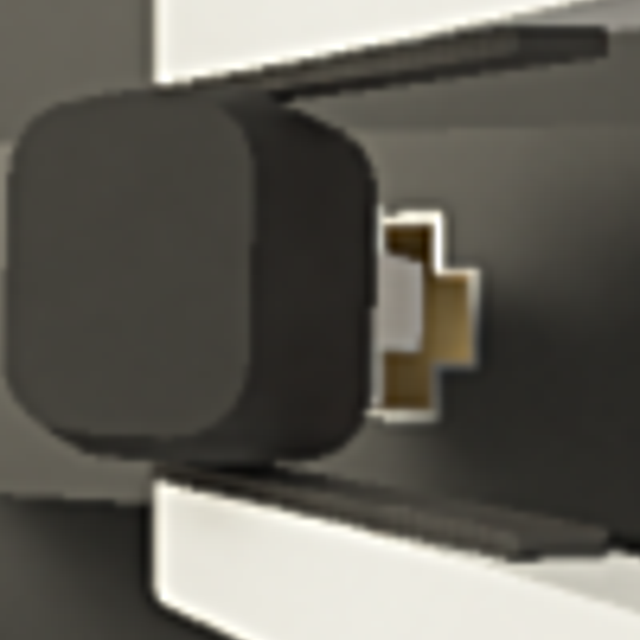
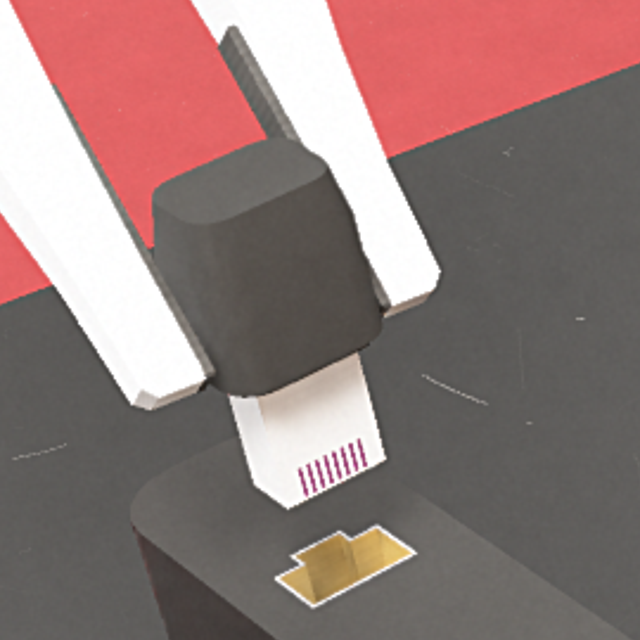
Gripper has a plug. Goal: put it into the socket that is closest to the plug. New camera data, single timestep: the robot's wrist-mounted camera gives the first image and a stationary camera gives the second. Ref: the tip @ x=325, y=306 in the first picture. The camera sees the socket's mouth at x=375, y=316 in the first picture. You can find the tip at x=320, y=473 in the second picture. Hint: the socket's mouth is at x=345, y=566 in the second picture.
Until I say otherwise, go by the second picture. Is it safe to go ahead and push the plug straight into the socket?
Yes. It's lined up and straight, so push it straight in.
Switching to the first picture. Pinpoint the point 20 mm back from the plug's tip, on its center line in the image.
x=218, y=284
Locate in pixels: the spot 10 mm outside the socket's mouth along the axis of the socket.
x=332, y=307
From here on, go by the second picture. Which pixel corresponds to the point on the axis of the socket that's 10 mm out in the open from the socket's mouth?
x=324, y=486
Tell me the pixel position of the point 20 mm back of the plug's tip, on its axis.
x=274, y=304
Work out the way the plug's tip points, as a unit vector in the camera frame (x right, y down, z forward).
[0.09, 0.79, 0.61]
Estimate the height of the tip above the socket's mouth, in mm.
11.6
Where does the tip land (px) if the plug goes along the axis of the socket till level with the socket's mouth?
x=345, y=565
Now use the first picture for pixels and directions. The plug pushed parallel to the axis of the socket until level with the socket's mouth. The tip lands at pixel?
x=376, y=316
